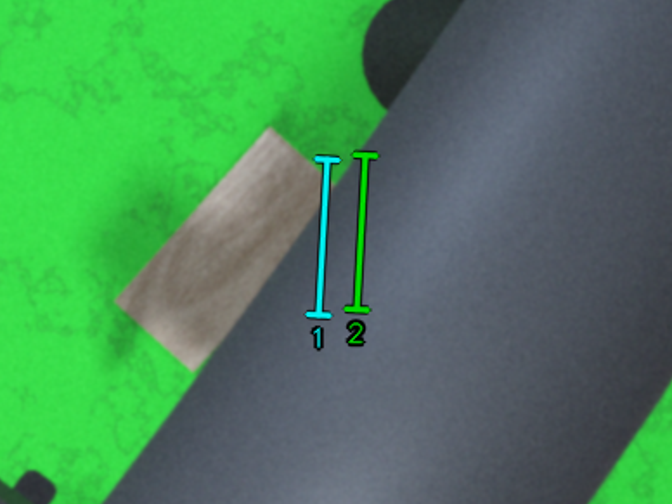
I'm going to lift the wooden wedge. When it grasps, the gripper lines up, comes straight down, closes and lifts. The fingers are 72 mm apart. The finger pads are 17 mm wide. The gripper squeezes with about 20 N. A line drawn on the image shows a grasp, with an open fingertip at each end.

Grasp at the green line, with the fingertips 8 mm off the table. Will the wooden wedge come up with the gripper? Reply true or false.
false
